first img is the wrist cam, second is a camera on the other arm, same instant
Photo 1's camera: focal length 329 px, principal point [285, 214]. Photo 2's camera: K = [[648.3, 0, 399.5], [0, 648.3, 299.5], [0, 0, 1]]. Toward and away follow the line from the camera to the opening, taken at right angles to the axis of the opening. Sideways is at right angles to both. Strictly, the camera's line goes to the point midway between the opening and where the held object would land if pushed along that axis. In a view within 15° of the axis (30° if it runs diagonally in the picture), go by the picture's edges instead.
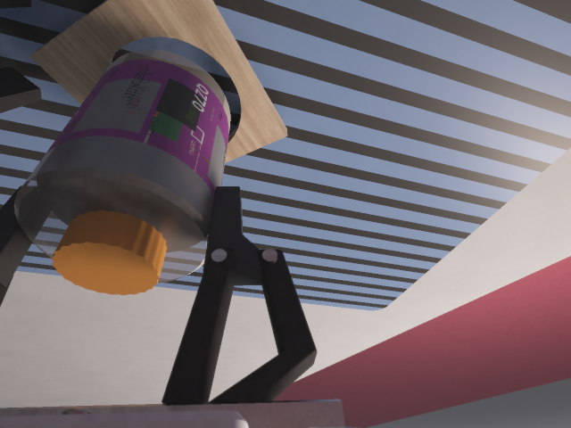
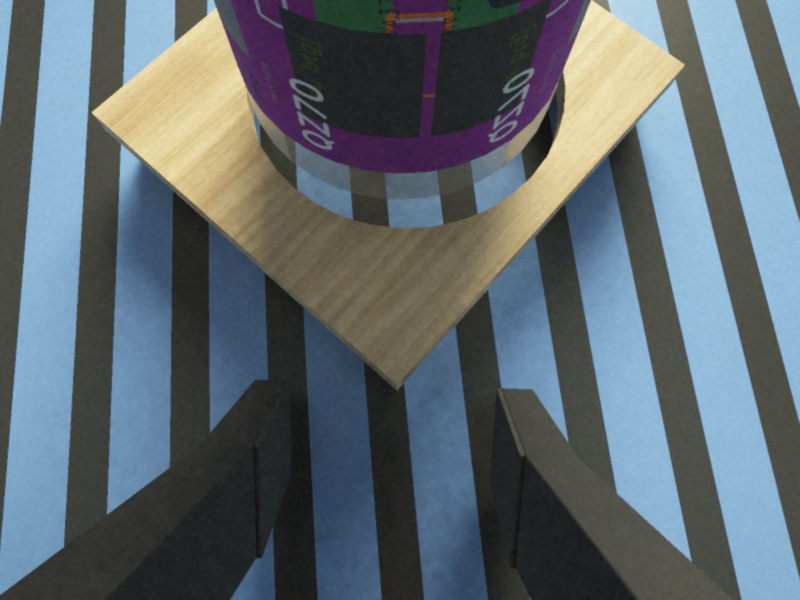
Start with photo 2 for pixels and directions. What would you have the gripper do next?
It's lined up and straight, so guide it straight in.
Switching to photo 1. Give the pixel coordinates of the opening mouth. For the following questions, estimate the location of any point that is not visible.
[175, 106]
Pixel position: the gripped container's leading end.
[168, 111]
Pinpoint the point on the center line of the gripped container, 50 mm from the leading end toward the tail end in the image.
[143, 178]
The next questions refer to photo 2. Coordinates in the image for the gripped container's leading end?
[400, 64]
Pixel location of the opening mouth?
[406, 81]
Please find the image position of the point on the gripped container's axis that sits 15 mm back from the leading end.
[401, 11]
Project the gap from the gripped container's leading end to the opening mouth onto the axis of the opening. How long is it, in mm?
8 mm
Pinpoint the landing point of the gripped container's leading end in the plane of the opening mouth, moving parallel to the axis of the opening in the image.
[400, 88]
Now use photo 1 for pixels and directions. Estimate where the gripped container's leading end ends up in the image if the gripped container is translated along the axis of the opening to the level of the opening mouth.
[172, 102]
